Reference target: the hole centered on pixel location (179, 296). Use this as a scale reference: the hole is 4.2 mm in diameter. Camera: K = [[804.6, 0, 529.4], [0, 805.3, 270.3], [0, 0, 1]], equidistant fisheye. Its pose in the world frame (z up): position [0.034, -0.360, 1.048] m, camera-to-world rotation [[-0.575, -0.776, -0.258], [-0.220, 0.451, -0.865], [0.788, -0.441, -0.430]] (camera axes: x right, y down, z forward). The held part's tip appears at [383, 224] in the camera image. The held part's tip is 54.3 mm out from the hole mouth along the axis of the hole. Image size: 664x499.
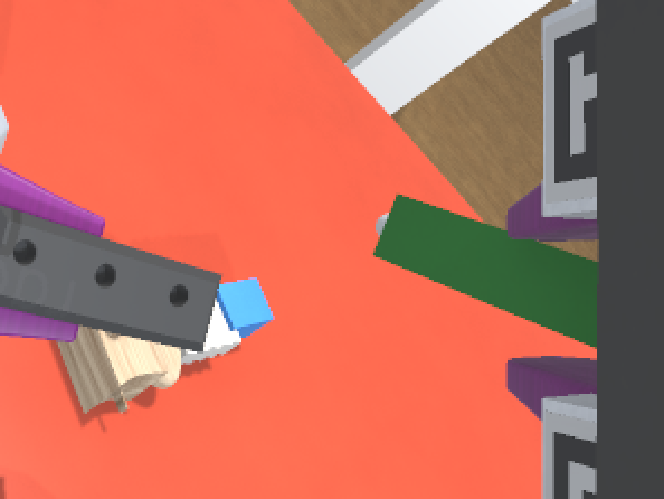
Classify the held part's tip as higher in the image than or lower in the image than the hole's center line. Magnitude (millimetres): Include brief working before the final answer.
Tip at [383, 224], hole at [179, 296]
Gap along the axis ≈ 54.3 mm
Pushed straight in, it lands at [181, 202]
Its miss has a component of 92.7 px up in the image
Scale that way ≈ 5.35 px/mm
Offset = 92.7 / 5.35 = 17.3 mm
Answer: higher, 17.3 mm

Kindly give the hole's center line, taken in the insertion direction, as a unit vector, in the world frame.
[0.42, -0.35, -0.84]

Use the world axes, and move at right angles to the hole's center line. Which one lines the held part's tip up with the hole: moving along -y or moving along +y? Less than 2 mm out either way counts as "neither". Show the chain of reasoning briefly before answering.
Move down in the image ≈ 17.3 mm, along [-0.65, 0.53, -0.55]
Move farther from the camera ≈ 3.5 mm, along [-0.64, -0.77, 0.00]
y: 17.3 × 0.53 + 3.5 × -0.77 = 6.5 mm
Answer: +y

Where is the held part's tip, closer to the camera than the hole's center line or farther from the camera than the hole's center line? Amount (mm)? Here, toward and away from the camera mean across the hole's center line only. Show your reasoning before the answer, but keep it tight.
Tip at [383, 224], hole at [179, 296]
Gap along the axis ≈ 54.3 mm
Pushed straight in, it lands at [181, 202]
Its miss has a component of 15.6 px closer to the camera
Scale that way ≈ 4.43 px/mm
Offset = 15.6 / 4.43 = 3.5 mm
Answer: closer, 3.5 mm

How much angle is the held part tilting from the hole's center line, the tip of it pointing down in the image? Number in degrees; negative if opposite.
-10

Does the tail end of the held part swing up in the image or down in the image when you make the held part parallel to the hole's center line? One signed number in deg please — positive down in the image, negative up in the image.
-10

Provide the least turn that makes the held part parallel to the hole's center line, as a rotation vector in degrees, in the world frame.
[6, 8, 0]

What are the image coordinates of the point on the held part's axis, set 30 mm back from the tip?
[559, 291]

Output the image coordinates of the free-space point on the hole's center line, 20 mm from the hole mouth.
[238, 312]

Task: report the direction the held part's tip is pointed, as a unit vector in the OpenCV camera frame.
[-0.79, -0.29, 0.55]

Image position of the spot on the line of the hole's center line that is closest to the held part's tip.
[378, 350]
